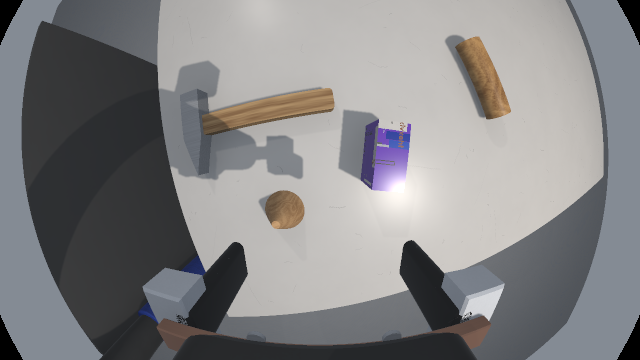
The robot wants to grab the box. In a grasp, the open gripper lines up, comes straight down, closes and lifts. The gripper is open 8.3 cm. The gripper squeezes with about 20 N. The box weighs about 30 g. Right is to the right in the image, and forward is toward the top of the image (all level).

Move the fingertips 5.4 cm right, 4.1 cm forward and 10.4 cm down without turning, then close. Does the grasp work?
Yes

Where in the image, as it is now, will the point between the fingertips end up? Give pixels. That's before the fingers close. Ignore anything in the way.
(378, 166)

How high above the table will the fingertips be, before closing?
4.4 cm

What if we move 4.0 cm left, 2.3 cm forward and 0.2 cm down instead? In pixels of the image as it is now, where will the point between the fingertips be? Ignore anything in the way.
(246, 217)

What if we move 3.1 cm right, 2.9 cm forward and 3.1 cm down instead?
(373, 194)

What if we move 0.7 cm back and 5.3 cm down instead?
(323, 235)

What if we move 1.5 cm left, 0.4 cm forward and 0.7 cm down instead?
(296, 248)

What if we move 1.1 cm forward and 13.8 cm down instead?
(322, 190)

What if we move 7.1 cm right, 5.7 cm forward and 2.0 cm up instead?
(482, 157)

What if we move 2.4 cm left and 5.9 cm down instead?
(292, 223)

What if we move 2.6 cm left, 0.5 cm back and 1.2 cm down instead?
(279, 257)
